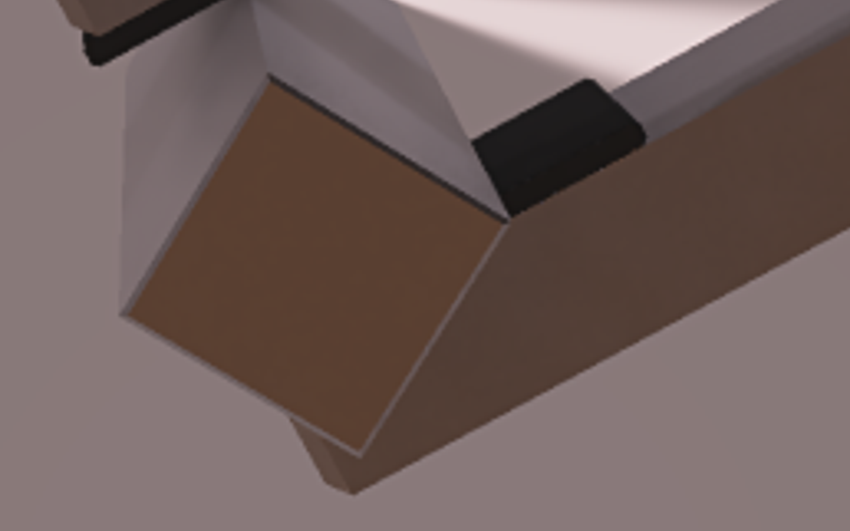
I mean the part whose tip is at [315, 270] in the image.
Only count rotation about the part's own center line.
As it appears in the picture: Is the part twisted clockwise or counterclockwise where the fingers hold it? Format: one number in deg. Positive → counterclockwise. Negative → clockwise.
30
